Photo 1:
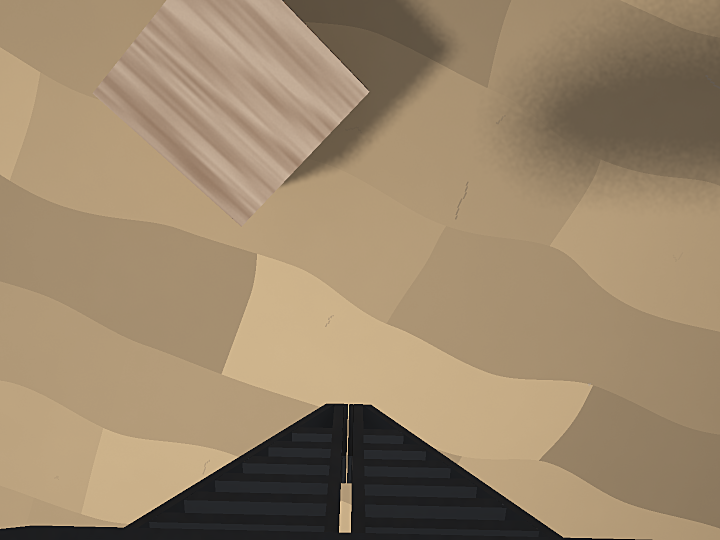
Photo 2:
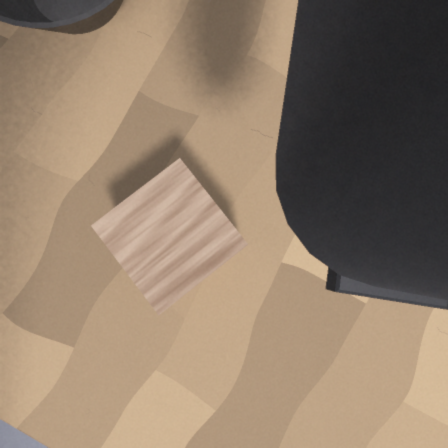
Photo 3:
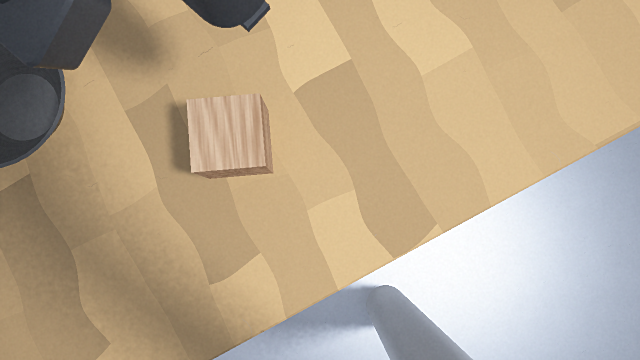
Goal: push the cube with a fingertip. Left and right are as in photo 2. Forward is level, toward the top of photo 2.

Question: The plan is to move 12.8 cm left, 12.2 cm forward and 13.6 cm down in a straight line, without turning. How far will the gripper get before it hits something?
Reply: About 18.0 cm
